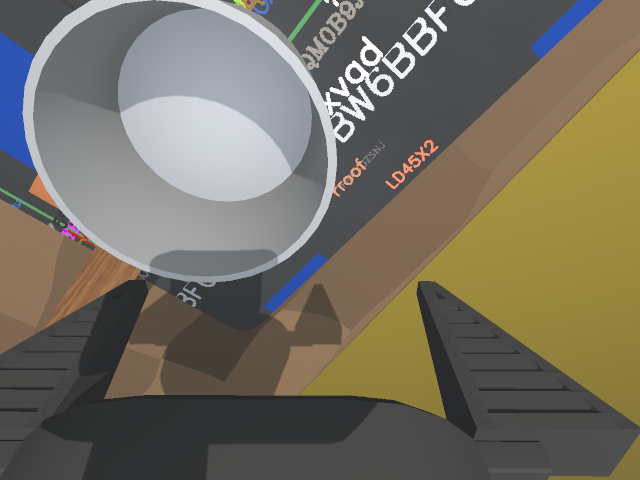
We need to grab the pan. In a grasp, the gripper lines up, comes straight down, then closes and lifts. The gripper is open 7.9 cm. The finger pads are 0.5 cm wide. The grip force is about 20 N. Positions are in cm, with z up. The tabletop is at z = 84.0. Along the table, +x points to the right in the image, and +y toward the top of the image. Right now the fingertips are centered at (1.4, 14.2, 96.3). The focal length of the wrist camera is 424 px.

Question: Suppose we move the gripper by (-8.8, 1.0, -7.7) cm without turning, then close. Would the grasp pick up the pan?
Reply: Yes.

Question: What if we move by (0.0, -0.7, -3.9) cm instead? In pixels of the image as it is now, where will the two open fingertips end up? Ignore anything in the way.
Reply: (186, 234) and (394, 235)

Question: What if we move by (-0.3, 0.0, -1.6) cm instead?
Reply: (153, 253) and (397, 255)

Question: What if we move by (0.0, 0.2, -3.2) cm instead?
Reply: (176, 224) and (400, 225)

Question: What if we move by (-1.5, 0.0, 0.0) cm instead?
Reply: (95, 286) and (366, 287)

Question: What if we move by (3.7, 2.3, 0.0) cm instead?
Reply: (268, 218) and (567, 219)

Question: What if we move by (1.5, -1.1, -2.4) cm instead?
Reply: (220, 267) and (442, 268)

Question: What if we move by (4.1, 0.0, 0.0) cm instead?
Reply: (288, 285) and (557, 287)

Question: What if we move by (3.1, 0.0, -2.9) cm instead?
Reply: (262, 232) and (487, 233)
